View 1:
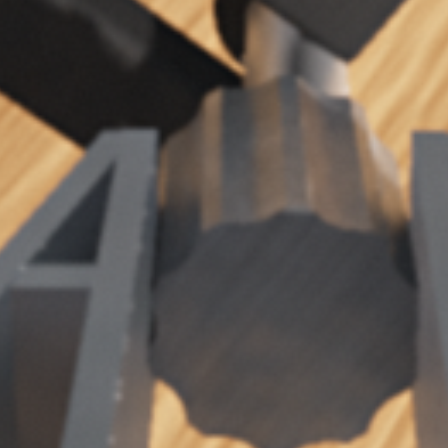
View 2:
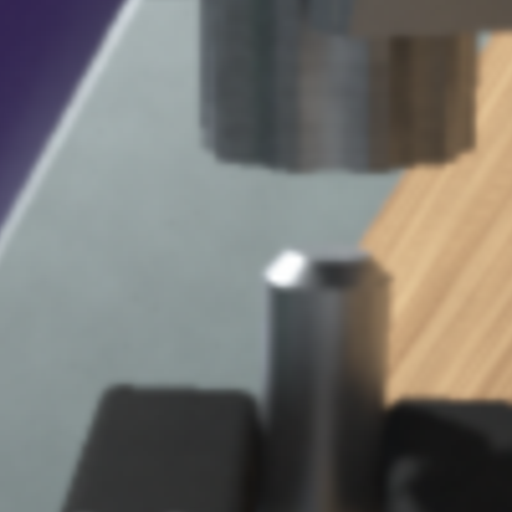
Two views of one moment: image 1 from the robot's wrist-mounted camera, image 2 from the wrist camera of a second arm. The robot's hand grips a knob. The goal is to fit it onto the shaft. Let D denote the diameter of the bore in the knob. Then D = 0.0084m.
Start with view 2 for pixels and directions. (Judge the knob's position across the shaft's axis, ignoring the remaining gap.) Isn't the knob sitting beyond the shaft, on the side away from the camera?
No

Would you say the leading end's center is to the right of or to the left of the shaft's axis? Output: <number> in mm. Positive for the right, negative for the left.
0.3

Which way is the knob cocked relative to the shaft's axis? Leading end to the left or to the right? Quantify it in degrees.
right, 3°

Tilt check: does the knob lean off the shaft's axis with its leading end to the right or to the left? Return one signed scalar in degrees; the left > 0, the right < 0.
-3
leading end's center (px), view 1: [277, 187]
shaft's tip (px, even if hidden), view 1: [298, 152]
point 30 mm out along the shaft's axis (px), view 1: [306, 385]
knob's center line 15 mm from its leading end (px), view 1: [283, 292]
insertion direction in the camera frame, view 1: [-0.03, -0.35, 0.94]
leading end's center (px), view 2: [339, 147]
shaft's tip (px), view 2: [329, 251]
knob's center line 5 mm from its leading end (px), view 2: [338, 66]
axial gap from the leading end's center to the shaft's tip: 7.0 mm
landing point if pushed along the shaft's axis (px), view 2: [334, 258]
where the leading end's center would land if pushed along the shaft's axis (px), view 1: [277, 142]
